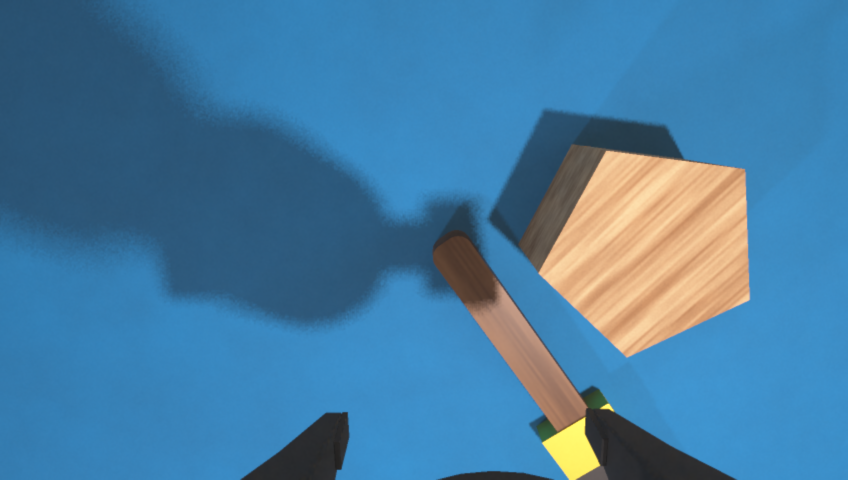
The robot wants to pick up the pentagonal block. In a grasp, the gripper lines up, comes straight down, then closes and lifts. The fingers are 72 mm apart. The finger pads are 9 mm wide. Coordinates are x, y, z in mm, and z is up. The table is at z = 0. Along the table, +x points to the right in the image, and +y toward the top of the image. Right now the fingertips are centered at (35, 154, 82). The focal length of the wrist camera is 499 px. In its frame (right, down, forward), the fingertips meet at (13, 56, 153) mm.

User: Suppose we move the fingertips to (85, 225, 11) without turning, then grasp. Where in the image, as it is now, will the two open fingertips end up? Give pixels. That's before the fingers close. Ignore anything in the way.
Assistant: (490, 168) and (666, 164)

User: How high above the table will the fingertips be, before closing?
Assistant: 11 mm

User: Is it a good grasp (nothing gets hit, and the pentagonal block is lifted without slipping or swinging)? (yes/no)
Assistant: no
